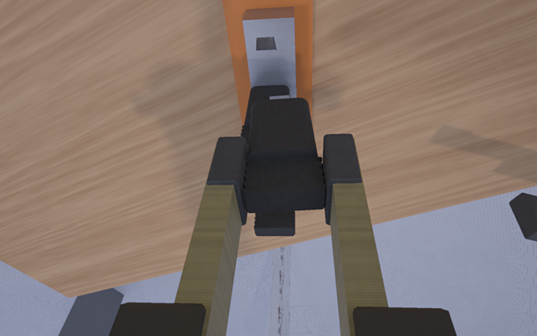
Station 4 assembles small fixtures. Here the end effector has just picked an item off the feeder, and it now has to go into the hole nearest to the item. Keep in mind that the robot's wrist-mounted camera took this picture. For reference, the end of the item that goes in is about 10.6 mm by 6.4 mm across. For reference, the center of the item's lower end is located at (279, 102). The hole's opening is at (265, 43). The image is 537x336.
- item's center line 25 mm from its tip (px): (281, 134)
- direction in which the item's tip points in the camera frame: [-0.01, -0.65, 0.76]
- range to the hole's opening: 19.3 cm
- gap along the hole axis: 46.3 mm
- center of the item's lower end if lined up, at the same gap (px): (259, 88)
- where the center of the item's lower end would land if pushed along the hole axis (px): (282, 55)
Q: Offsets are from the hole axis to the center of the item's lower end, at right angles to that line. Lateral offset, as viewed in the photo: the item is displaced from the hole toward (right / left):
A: Right
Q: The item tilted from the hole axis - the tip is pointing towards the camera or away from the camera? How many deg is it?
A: 3° away
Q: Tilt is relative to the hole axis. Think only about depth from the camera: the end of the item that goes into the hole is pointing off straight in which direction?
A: Away from the camera
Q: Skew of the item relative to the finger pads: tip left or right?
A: left
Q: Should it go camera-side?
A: Yes.
